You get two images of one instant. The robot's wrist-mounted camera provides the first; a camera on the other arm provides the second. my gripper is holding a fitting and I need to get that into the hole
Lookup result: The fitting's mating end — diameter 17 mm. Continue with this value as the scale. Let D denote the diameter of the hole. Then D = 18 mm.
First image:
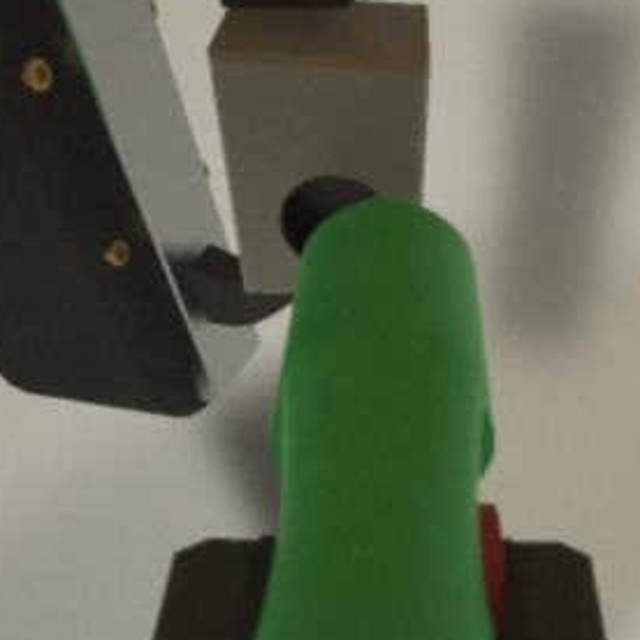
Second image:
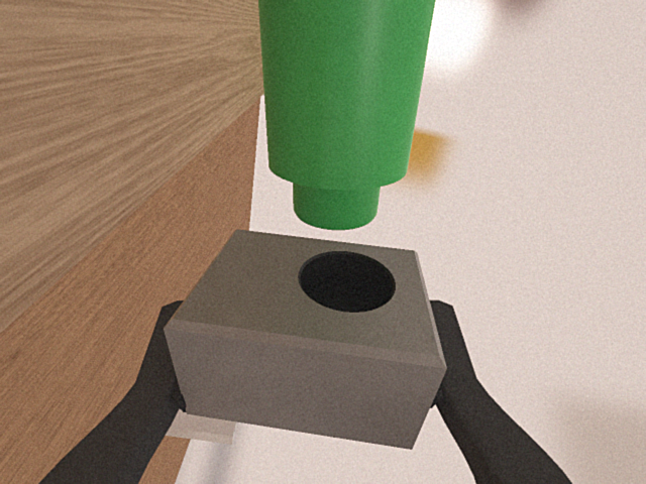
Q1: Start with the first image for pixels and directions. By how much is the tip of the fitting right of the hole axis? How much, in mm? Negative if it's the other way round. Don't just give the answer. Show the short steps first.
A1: Tip at (389, 242), hole at (336, 226)
Gap along the axis ≈ 9.5 mm
Pushed straight in, it lands at (390, 208)
Its miss has a component of 53.0 px right
Scale that way ≈ 6.03 px/mm
Offset = 53.0 / 6.03 = 8.8 mm
Answer: 8.8

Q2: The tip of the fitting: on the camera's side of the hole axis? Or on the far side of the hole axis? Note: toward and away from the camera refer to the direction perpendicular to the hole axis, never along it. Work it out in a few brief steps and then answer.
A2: The first image: tip at (389, 242), hole at (336, 226)
The second image: tip at (335, 211), hole at (346, 277)
Let g be the gap along the axis, d the offset away from the first image's camera, and s the offset to the right in the first image
s ≈ 8.8 mm
In the first image it looks 1.1 mm out along the axis: 0.56 g + 0.82 d - 0.05 s = 1.1
In the second image it looks 13.0 mm out along the axis: 0.79 g - 0.03 d + 0.61 s = 13.0
Solving: g = 9.5 mm, d = -4.6 mm
Answer: Camera's side

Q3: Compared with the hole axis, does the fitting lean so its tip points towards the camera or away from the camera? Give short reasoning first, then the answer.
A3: If it were straight, the fitting would be seen about 35° from end-on
It's seen about 33° from end-on
Its rear end leans 35 - 33 = 2° towards the camera, so its tip points away from the camera
Answer: Away

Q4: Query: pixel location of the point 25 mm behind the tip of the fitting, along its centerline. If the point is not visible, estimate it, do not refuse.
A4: (386, 346)

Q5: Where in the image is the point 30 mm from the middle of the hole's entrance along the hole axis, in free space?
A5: (320, 348)

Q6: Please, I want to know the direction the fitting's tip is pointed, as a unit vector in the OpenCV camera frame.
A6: [-0.04, -0.68, 0.73]

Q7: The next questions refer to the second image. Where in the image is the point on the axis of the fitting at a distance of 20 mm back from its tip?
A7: (340, 105)

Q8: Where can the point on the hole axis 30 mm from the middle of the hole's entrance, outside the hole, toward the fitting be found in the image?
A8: (369, 114)

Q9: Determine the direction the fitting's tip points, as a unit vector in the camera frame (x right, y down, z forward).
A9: [-0.03, 0.85, 0.52]

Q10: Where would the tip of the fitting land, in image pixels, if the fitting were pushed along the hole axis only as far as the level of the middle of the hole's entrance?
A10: (331, 250)
